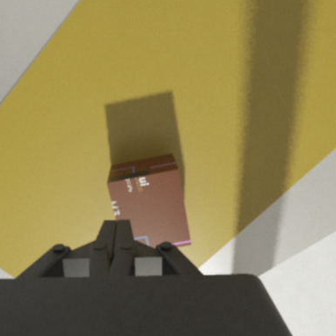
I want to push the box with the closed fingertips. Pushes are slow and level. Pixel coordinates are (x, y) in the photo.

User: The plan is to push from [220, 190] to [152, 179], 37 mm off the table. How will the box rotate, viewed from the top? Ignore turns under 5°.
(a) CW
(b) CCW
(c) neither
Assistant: b
